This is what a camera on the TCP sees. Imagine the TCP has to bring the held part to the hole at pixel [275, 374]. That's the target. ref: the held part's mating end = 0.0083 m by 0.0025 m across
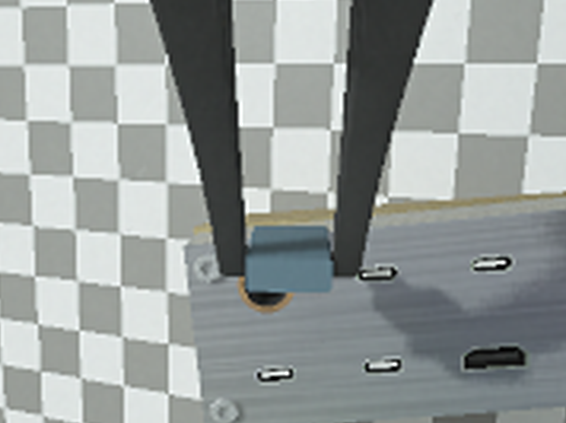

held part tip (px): (290, 230)
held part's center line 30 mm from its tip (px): (288, 275)
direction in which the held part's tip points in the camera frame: [0.07, -0.36, 0.93]
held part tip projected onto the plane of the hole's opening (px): (291, 220)

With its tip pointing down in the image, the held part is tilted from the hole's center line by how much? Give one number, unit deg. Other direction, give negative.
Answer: -8

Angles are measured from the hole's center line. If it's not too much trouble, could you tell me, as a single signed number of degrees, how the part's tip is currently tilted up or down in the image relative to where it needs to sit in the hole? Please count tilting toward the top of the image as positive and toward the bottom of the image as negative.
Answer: +8°

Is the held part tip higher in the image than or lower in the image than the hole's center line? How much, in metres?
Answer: higher, 0.036 m

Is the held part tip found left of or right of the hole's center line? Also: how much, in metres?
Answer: right, 0.003 m

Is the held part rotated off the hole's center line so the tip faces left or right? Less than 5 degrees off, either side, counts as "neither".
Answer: neither
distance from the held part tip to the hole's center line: 0.037 m
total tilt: 8 degrees
